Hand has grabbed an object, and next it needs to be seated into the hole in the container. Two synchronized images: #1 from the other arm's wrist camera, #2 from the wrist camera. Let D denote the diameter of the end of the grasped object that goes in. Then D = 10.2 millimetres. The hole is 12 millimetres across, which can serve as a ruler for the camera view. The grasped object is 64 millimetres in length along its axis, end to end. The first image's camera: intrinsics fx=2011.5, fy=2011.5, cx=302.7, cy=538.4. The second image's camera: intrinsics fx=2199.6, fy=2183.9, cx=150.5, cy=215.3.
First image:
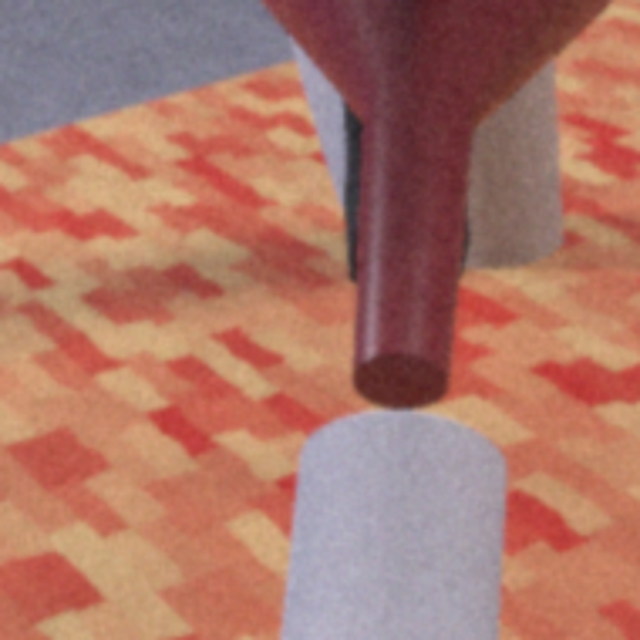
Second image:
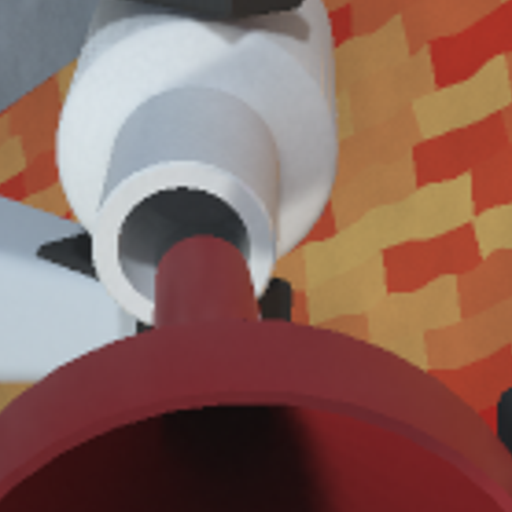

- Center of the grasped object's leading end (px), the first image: (400, 382)
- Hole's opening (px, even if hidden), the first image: (403, 461)
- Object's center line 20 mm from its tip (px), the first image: (413, 199)
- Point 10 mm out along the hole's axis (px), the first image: (411, 356)
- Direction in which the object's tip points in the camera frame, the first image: [-0.08, 0.85, -0.52]
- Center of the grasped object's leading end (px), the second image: (203, 280)
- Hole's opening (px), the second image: (183, 249)
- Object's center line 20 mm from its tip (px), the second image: (212, 378)
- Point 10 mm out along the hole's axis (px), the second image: (177, 293)
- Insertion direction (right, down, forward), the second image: [0.06, -0.36, 0.93]
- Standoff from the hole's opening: 9 mm
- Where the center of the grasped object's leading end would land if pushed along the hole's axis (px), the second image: (207, 242)
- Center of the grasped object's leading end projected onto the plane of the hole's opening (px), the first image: (393, 473)
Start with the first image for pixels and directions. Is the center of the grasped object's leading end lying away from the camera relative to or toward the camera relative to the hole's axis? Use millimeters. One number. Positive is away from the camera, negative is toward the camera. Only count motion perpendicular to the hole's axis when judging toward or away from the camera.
+2
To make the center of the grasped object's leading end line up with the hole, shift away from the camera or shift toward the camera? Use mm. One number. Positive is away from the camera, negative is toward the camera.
-2
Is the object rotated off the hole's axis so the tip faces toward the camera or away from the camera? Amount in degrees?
4° toward
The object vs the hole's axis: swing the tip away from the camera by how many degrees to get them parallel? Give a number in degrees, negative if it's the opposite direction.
+4
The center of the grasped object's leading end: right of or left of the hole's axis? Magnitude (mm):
1 mm left
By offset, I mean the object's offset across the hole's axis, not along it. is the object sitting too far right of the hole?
no
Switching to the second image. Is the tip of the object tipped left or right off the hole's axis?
Left
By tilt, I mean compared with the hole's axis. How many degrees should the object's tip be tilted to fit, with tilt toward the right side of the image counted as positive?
4°
